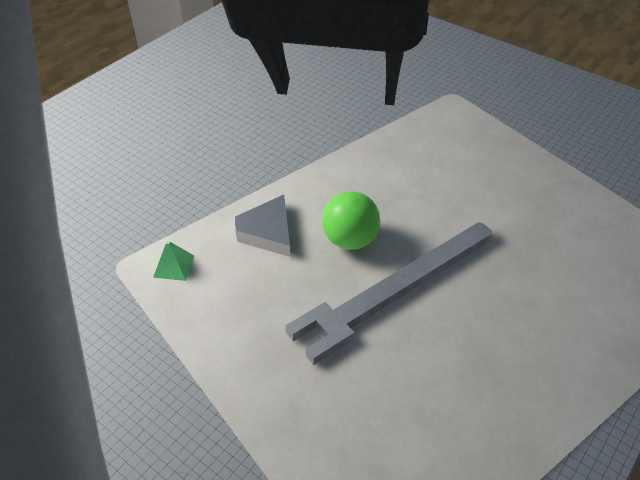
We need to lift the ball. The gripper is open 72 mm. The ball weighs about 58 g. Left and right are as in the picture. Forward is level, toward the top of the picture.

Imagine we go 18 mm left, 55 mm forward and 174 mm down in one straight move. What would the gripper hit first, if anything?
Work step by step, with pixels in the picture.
Path of the gripper's tip: [336, 91] to [315, 210]
Height above the table: 212 mm to 38 mm
After 165 mm, a finger hits the ball at [354, 208].
Answer: The ball
